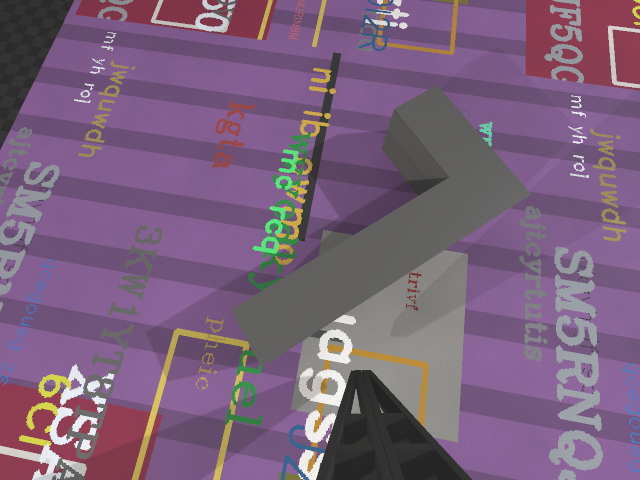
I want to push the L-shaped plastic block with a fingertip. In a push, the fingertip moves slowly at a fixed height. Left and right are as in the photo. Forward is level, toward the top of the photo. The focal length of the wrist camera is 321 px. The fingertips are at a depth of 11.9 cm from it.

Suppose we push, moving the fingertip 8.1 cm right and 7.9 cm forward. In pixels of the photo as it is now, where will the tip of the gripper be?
[542, 180]

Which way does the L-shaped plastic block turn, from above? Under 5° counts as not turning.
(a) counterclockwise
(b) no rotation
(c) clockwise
b
